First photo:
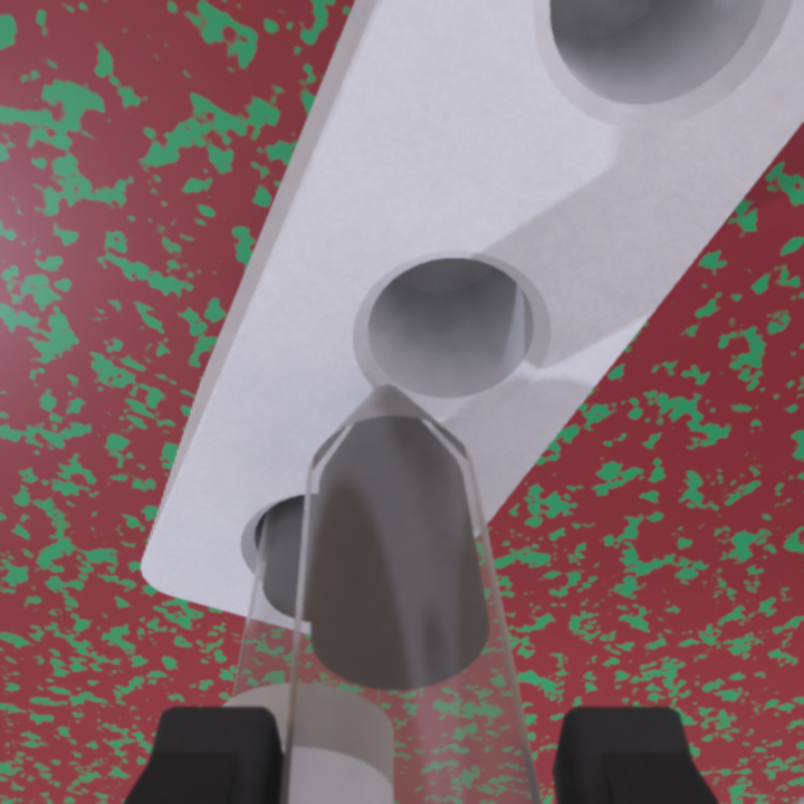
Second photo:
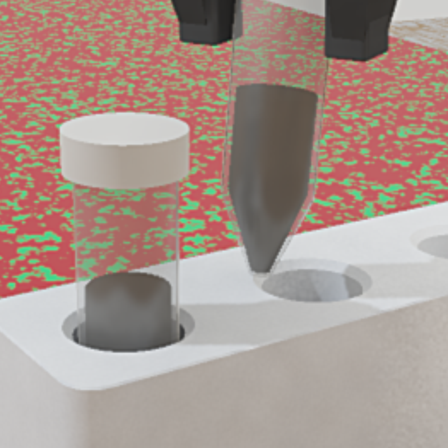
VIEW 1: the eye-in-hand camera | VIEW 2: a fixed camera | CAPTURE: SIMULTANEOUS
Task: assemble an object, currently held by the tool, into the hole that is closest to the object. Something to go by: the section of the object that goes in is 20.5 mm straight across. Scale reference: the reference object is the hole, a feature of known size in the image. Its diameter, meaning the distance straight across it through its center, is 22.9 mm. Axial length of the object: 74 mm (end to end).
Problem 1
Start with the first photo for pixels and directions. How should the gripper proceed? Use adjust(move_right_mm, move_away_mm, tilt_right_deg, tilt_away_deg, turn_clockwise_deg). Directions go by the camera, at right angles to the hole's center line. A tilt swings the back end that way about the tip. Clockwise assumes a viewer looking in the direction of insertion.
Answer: adjust(9.3, -8.0, -3, 4, 0)
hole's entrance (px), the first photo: (451, 340)
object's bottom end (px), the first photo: (386, 400)
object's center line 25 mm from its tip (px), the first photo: (393, 522)
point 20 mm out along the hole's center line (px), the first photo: (461, 435)
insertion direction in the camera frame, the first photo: [-0.01, -0.61, 0.79]
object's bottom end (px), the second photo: (259, 273)
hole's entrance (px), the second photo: (312, 279)
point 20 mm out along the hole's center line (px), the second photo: (315, 194)
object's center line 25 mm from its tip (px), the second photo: (270, 164)
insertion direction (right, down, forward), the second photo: [-0.03, 0.94, 0.35]
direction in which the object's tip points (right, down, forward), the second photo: [-0.09, 0.95, 0.31]
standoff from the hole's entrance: 2.3 mm
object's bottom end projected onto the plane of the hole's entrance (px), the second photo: (259, 283)
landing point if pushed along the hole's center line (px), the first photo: (386, 390)
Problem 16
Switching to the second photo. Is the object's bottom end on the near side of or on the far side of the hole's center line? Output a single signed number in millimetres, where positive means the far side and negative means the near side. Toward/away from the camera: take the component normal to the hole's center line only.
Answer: -3.3
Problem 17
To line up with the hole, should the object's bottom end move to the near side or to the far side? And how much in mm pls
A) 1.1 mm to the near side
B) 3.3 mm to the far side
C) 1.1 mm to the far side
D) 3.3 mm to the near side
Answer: B
